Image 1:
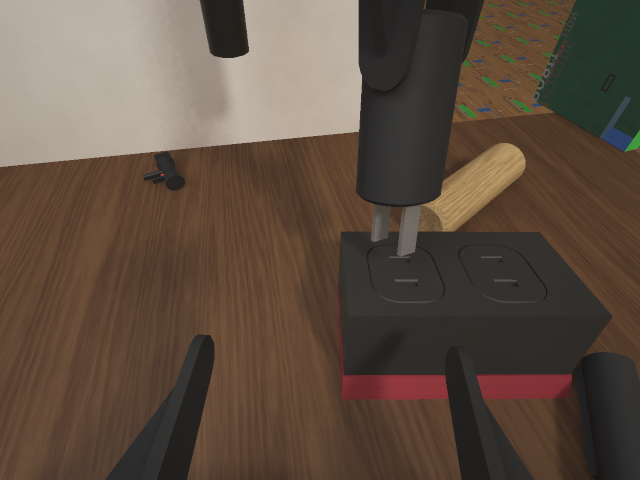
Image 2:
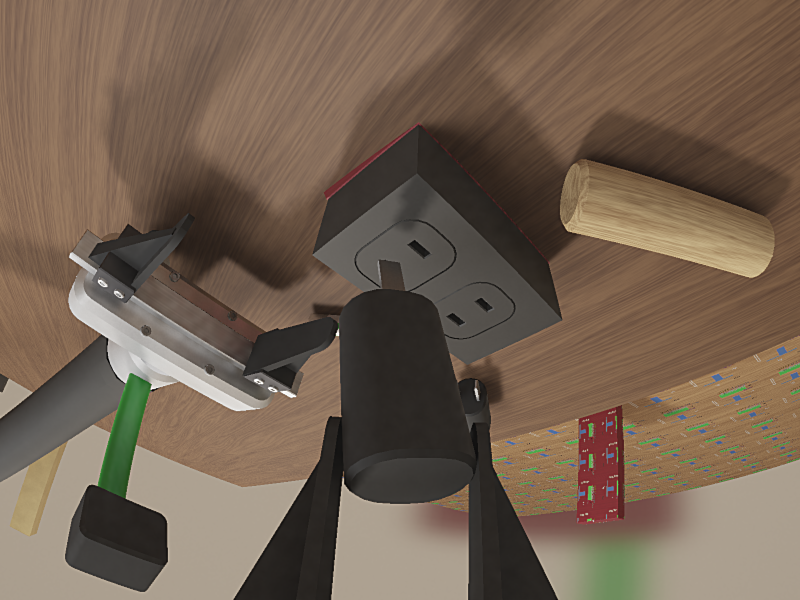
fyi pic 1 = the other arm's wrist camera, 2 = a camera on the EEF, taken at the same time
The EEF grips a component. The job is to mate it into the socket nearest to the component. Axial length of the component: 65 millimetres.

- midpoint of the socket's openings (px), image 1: [403, 270]
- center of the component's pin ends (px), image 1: [392, 247]
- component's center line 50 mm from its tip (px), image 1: [409, 81]
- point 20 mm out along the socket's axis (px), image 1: [412, 224]
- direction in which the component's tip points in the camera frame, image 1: [-0.02, 0.91, 0.41]
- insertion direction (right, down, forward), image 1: [-0.01, 0.80, 0.60]
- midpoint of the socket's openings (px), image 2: [404, 259]
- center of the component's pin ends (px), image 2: [383, 279]
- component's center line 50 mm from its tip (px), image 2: [403, 421]
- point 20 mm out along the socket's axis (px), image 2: [402, 306]
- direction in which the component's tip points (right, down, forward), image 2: [-0.11, -0.64, 0.76]
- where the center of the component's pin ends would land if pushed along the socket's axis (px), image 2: [386, 251]
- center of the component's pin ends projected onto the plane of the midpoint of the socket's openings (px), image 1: [387, 274]
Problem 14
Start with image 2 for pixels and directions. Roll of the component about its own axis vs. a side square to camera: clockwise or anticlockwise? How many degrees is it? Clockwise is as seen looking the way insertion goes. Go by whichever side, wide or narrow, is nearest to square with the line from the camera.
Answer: clockwise, 19°
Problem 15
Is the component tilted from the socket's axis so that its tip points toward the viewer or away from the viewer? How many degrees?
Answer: away, 9°
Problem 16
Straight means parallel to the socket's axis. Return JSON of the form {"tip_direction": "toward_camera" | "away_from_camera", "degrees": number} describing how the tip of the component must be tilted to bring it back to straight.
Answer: {"tip_direction": "toward_camera", "degrees": 9}
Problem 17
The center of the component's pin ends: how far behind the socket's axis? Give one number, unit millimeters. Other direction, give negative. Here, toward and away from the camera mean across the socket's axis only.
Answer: -3
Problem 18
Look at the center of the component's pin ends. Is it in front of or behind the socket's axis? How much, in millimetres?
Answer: in front, 3 mm
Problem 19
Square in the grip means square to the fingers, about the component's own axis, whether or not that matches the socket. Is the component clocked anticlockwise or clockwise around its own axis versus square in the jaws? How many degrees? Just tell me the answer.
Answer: clockwise, 14°
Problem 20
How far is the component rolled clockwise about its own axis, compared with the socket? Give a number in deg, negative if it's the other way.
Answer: -32
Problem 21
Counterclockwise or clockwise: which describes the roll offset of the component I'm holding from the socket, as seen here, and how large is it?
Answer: Counterclockwise, 32°.
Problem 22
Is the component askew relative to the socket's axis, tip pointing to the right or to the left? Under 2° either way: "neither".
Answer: left
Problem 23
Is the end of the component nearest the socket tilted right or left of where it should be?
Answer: left
